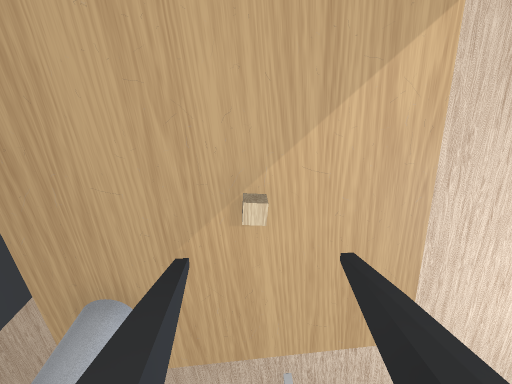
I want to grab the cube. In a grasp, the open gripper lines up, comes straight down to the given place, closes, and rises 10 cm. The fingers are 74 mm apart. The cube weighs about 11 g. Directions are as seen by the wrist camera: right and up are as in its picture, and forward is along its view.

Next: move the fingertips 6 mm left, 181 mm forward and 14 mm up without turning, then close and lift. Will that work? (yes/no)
yes
